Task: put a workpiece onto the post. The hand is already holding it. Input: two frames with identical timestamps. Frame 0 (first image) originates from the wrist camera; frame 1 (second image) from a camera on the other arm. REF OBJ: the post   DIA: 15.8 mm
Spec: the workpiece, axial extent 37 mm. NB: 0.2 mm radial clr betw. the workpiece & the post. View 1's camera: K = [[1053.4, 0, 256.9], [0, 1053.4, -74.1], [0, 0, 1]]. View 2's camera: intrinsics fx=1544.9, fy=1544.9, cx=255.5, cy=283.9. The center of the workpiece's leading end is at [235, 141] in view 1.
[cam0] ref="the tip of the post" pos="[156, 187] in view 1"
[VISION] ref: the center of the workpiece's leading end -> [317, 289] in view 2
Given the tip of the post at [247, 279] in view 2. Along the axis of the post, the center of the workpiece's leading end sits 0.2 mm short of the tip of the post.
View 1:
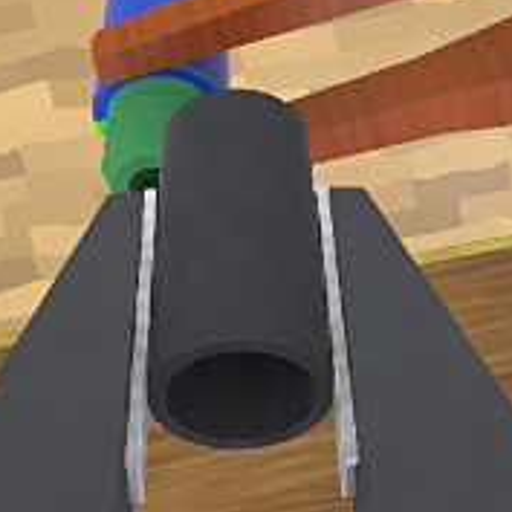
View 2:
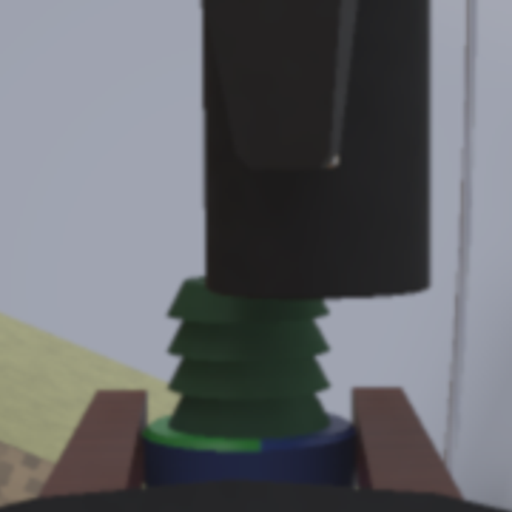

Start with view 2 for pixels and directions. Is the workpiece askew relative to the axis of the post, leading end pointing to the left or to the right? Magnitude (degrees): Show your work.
Leading end at [317, 289]
10 mm back along its center line: [316, 174]
If it were straight, that would be at [316, 174]
The difference has a component of 0.0 px to the left
At about 11.48 px/mm, that's 0.0 / 11.48 = 0.0 mm
Its back end leans asin(0.0 / 10) = 0° that way
Answer: 0 deg
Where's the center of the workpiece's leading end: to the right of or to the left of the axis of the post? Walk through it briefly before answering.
Leading end at [317, 289], post at [247, 279]
Gap along the axis ≈ 0.2 mm
Pushed straight on, it lands at [317, 290]
Its miss has a component of 69.9 px to the right
Scale that way ≈ 10.9 px/mm
Offset = 69.9 / 10.9 = 6.4 mm
Answer: Right
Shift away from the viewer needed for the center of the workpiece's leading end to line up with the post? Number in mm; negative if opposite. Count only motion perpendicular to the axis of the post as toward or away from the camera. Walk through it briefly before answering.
View 2: leading end at [317, 289], post at [247, 279]
View 1: leading end at [235, 141], post at [156, 187]
Let g be the gap along the axis, d the offset away from view 2's camera, and s the offset to the right in view 2
s ≈ 6.4 mm
In view 2 it looks -0.9 mm out along the axis: 1.0 g + 0.08 d = -0.9
In view 1 it looks 10.2 mm across the axis (right is positive): -0.96 d - 0.28 s = 10.2
Solving: g = 0.1 mm, d = -12.5 mm
Answer: 12.5
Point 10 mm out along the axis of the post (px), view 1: [152, 245]
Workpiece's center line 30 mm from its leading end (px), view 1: [239, 339]
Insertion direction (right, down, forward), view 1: [-0.03, -0.56, 0.83]
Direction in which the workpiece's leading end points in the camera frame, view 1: [-0.03, -0.56, 0.83]
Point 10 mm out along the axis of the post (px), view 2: [246, 174]
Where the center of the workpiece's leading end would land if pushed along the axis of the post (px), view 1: [235, 140]
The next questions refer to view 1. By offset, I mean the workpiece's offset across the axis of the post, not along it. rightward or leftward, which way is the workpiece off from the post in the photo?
rightward
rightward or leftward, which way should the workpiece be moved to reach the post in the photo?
leftward
